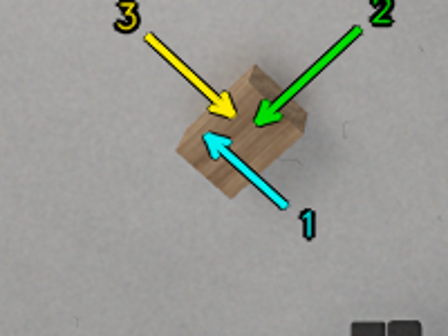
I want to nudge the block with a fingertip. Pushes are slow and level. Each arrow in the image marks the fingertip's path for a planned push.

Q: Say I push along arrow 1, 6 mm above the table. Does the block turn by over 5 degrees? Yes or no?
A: Yes
